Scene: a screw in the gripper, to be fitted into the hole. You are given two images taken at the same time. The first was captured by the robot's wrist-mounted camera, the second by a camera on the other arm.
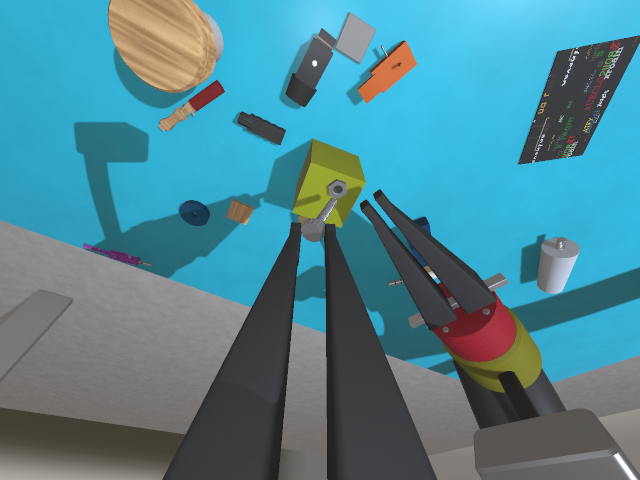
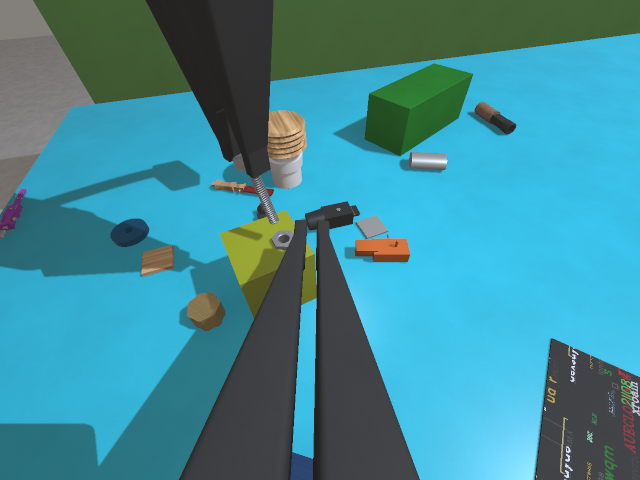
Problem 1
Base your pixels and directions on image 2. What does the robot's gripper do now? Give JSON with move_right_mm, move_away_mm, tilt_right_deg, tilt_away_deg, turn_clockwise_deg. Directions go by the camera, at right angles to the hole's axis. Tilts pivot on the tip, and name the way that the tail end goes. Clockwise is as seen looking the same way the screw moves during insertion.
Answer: {"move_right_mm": 3.5, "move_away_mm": -2.0, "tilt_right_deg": 11, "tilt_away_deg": -19, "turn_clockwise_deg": 0}
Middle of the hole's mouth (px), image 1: [337, 190]
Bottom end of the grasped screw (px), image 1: [333, 201]
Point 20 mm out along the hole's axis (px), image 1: [339, 204]
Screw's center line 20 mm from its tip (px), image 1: [323, 215]
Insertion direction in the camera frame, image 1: [0.00, -0.65, 0.76]
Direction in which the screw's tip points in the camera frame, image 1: [0.37, -0.58, 0.72]
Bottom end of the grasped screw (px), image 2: [274, 221]
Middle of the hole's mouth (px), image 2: [283, 238]
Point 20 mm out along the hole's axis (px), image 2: [279, 214]
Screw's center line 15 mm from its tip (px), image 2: [264, 199]
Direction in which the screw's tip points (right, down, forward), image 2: [0.28, 0.81, 0.52]
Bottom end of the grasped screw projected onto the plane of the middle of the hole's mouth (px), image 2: [277, 237]
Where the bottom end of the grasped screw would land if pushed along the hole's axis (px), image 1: [333, 192]

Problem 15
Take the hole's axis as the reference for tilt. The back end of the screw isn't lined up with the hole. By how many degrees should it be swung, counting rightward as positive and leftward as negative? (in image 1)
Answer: +21°

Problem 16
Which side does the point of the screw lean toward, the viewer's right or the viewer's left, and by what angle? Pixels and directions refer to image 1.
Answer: The viewer's right, 21°
